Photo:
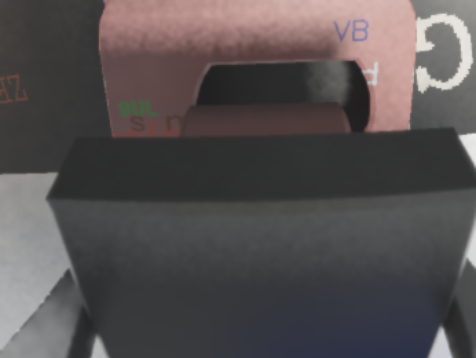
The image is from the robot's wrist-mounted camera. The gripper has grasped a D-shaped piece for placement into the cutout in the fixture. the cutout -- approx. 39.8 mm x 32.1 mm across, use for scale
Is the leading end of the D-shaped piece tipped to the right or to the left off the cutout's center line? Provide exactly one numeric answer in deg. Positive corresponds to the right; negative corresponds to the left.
1
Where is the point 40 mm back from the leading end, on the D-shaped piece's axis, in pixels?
x=269, y=300
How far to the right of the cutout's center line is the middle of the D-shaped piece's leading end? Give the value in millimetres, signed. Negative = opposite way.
-4.8
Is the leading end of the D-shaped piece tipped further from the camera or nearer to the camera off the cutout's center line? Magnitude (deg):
nearer, 5°
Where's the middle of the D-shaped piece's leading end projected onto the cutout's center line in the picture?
x=288, y=138
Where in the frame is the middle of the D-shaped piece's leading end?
x=265, y=146
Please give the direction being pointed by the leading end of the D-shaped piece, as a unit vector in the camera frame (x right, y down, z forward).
[0.00, -0.42, 0.91]
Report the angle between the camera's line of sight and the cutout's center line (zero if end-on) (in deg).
27°
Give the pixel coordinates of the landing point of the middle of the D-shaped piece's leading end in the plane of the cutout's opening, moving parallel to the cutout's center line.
x=263, y=122
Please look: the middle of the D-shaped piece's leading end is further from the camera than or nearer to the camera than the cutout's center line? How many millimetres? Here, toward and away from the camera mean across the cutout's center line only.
further, 1.3 mm
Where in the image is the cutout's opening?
x=284, y=115
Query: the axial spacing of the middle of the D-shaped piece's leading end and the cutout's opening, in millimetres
10.7 mm
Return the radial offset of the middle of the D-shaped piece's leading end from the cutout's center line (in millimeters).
5.0 mm
